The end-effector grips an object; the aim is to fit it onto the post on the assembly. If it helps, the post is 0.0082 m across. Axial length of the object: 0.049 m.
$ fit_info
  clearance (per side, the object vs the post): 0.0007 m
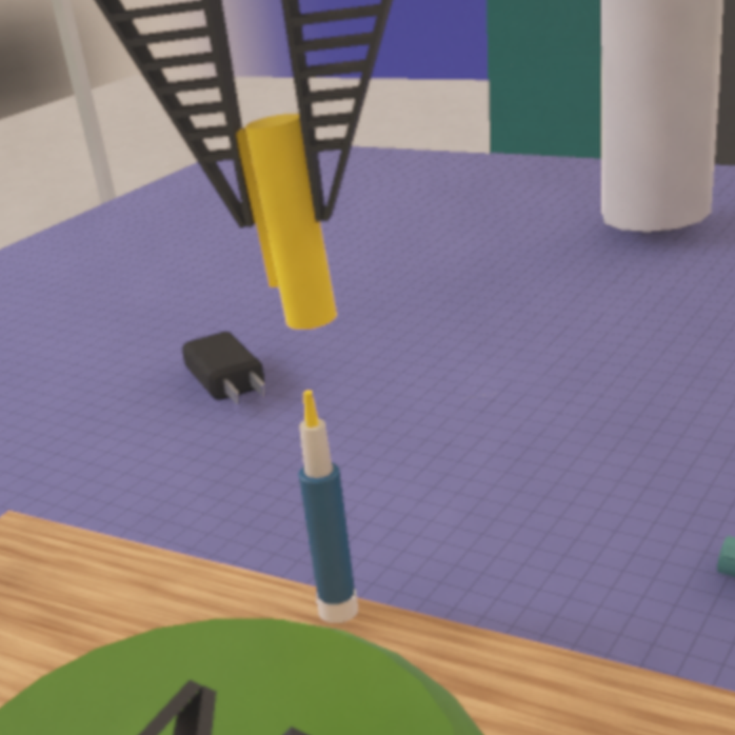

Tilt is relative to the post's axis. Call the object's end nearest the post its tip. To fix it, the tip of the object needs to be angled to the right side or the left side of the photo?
It needs to be angled to the left side.

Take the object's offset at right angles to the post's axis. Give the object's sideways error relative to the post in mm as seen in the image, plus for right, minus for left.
+3.8 mm

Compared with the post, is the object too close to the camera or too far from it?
Too close

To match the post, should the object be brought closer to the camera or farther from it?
Farther
